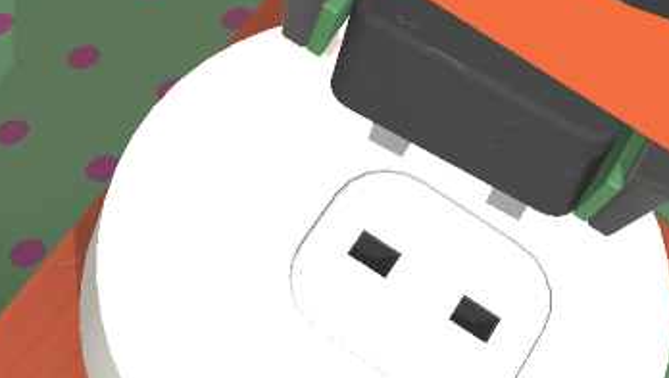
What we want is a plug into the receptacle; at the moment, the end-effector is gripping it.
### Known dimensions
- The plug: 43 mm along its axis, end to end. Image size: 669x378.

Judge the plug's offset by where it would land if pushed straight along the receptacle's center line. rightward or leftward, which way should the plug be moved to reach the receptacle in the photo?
rightward

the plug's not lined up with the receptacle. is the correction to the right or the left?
to the right

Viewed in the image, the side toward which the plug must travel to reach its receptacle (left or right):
Right

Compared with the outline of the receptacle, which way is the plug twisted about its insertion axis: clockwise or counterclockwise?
It's twisted counterclockwise.

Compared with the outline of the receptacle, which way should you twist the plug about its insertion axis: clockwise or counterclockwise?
Twist it clockwise.

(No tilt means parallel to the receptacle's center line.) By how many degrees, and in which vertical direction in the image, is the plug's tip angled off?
4° down

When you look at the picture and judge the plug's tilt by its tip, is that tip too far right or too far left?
The tip is too far right.

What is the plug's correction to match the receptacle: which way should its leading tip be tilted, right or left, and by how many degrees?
Left, 6 degrees

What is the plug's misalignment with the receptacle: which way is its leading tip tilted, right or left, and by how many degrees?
Right, 6 degrees

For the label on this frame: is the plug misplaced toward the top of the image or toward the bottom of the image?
Top
